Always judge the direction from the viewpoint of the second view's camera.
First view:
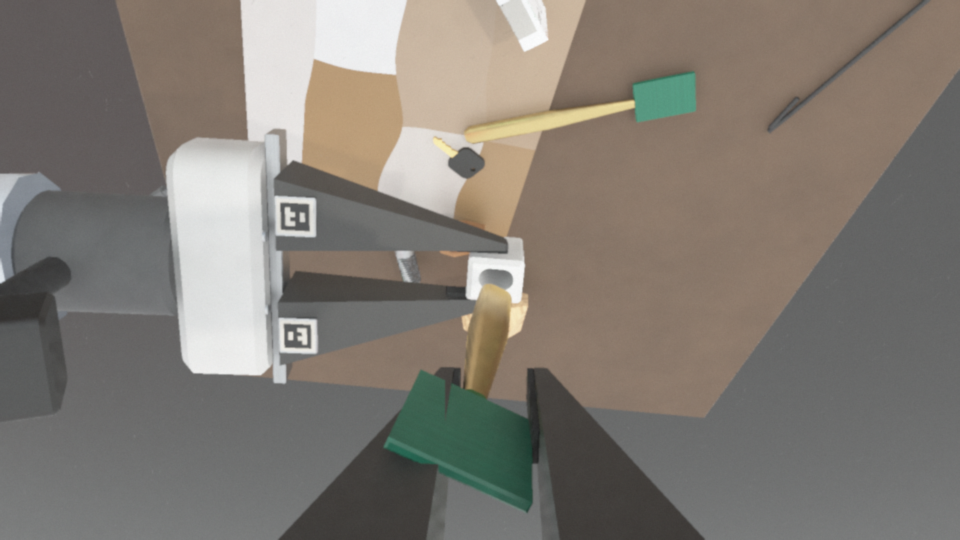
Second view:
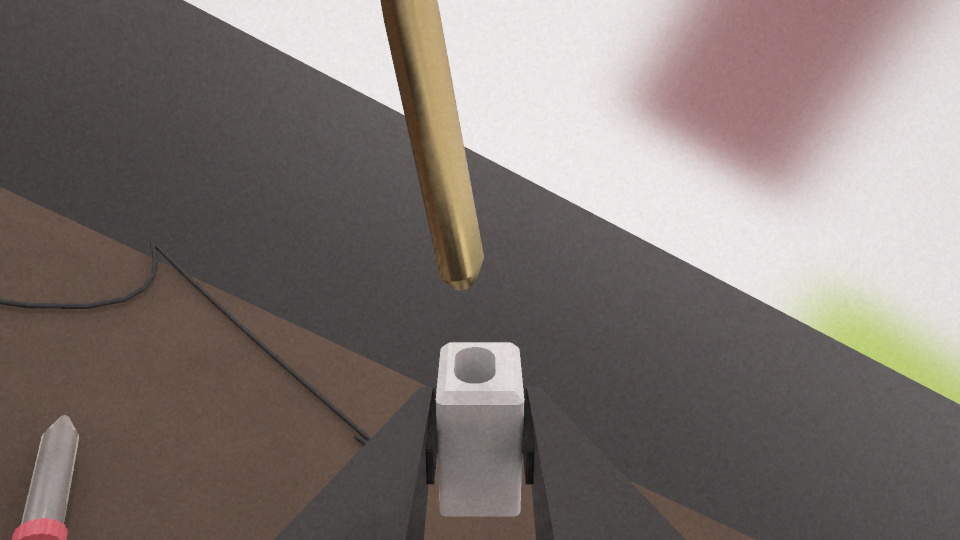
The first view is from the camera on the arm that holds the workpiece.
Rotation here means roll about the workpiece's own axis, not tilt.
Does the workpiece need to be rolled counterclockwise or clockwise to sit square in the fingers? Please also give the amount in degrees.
25 degrees counterclockwise
